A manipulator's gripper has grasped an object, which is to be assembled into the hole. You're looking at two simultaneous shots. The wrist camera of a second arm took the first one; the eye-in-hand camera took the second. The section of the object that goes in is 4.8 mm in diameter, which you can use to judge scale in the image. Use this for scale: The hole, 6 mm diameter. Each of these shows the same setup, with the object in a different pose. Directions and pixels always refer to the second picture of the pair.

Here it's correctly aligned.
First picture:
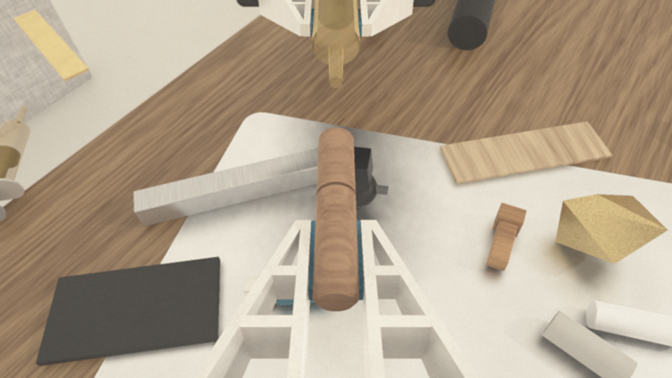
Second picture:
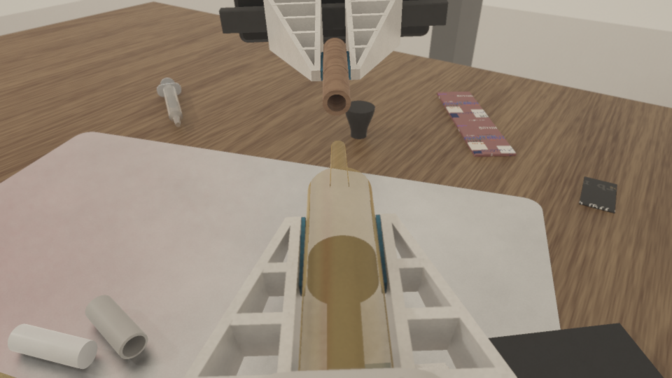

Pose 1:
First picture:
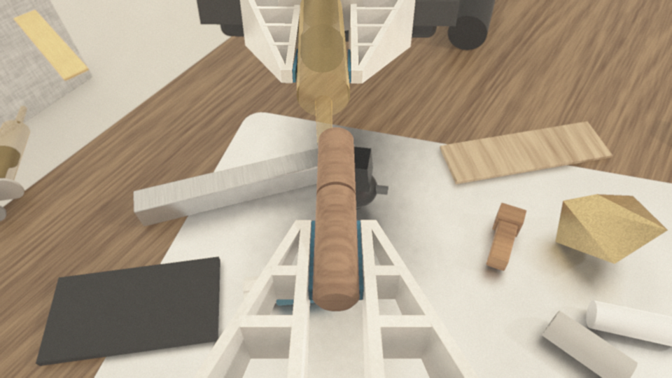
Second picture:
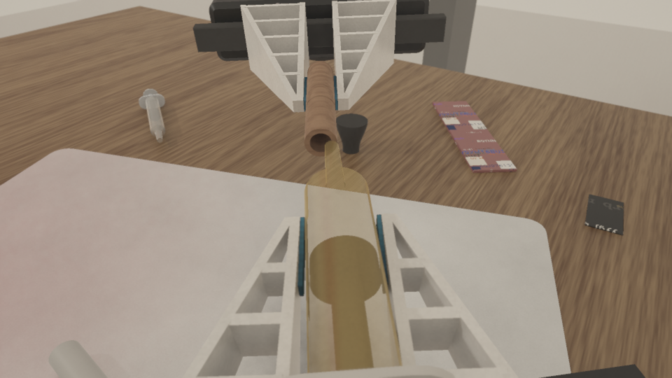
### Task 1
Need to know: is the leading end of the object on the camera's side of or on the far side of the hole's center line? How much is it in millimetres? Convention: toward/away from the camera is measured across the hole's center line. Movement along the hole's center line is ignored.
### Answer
Far side, 1 mm
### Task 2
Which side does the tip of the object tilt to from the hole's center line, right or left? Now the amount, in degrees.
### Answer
Left, 2.0°
